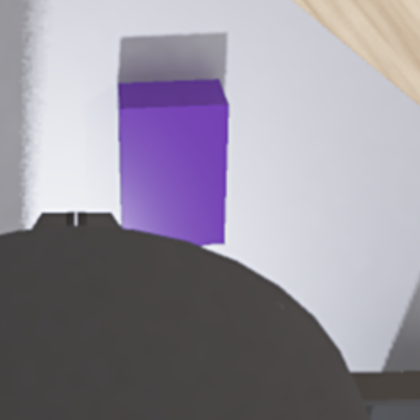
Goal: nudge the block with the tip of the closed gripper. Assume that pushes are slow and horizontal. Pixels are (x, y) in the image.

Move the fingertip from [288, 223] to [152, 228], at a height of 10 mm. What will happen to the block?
It slides, and turns clockwise by about 45° (seen from above).
